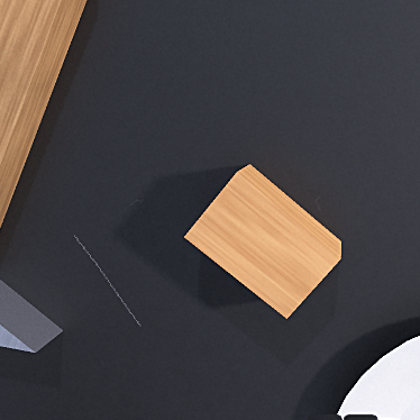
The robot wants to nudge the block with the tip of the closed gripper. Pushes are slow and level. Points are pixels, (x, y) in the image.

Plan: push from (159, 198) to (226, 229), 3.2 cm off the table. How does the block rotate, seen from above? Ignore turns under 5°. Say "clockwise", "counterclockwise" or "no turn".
no turn

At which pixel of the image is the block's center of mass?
(267, 239)

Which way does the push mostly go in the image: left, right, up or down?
right
